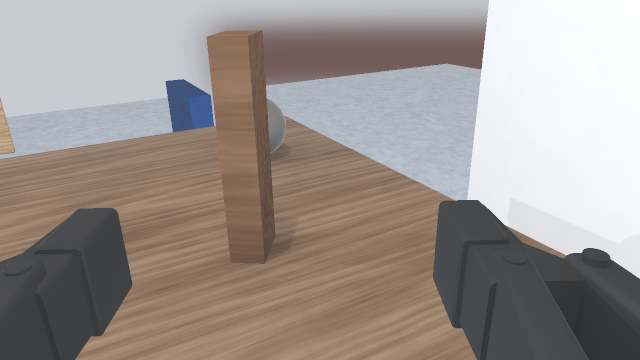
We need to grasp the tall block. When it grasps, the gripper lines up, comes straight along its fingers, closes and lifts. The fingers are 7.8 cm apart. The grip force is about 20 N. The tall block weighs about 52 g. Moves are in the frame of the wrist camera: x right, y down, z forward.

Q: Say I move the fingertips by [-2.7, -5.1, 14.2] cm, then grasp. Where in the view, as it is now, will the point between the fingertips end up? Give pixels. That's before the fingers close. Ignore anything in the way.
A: [253, 117]

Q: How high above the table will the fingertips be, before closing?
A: 8.2 cm

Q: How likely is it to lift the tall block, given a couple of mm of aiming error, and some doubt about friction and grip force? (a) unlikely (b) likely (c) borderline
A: b

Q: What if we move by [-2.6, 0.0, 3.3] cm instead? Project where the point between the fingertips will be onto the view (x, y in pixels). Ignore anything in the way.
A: [207, 231]

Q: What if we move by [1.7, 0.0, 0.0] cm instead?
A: [346, 245]

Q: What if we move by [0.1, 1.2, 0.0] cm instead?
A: [285, 292]
